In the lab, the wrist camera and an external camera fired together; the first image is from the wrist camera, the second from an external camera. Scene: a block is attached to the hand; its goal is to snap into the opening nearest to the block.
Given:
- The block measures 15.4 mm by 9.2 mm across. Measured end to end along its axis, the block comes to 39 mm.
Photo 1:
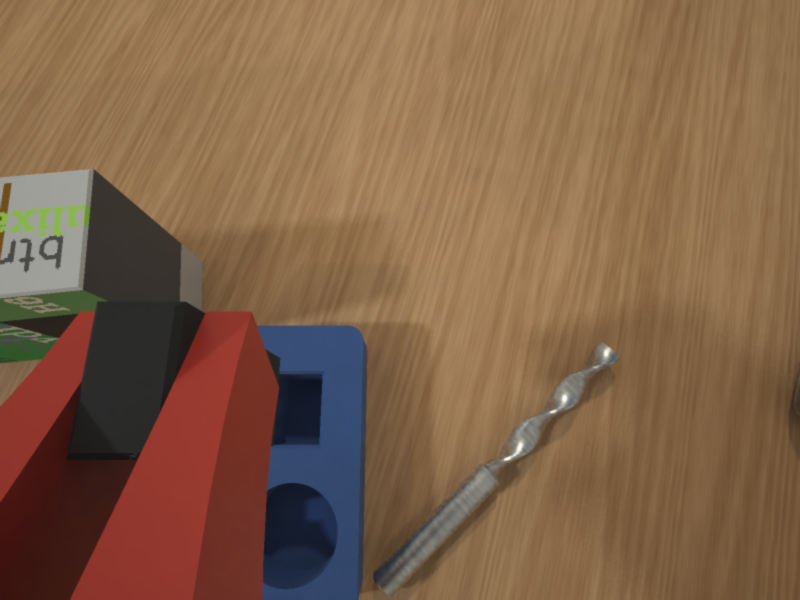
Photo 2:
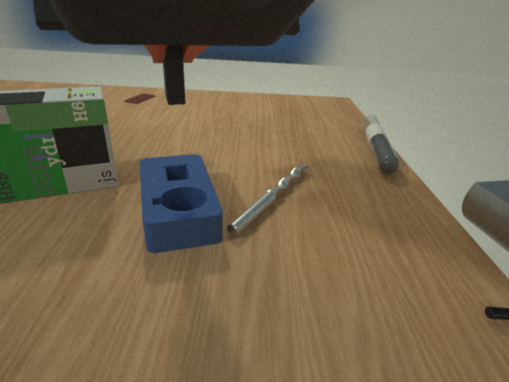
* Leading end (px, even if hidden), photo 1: x=253, y=400
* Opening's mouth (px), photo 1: x=297, y=408
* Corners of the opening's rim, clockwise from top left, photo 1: x=276, y=373, x=322, y=373, x=318, y=445, x=270, y=445
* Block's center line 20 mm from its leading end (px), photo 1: x=207, y=392
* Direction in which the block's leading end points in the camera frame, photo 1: [0.00, 0.28, 0.96]
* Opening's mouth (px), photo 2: x=177, y=171
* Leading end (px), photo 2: x=175, y=100
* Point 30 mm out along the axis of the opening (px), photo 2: x=174, y=124
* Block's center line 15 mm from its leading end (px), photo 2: x=173, y=72
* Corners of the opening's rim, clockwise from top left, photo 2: x=165, y=165, x=186, y=164, x=190, y=178, x=168, y=180
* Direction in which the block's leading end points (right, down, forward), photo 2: [-0.05, 0.86, 0.51]
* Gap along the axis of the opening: 44 mm
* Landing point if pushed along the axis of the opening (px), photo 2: x=180, y=172
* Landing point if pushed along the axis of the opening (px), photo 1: x=302, y=410

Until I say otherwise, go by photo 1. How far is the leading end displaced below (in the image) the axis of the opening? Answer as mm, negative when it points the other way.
0

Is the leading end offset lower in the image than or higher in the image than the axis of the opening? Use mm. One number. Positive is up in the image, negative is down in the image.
0

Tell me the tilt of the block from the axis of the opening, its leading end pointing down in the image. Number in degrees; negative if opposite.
0

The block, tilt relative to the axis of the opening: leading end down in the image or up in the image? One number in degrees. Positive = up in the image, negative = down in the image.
0

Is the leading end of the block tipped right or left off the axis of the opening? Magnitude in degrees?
0°

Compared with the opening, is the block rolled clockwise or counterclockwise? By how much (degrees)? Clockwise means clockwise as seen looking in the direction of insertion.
0°

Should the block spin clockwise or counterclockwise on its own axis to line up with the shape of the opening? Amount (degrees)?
0°

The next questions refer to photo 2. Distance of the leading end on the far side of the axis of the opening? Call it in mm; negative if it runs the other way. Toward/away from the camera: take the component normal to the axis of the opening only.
0
